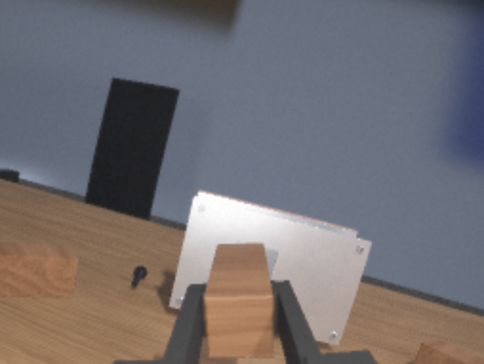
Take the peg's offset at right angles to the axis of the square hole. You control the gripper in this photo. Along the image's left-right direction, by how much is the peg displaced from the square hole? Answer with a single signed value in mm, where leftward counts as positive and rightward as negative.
+6 mm
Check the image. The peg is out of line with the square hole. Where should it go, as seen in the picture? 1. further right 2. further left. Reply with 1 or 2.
1
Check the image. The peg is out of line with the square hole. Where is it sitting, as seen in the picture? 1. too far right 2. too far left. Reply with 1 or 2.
2
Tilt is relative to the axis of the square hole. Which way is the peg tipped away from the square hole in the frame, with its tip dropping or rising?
rising
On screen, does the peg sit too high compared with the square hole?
Yes
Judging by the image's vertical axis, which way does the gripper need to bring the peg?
Down
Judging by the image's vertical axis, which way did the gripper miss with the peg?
Up
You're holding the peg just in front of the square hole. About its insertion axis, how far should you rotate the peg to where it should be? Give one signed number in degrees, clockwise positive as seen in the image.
+16.5°
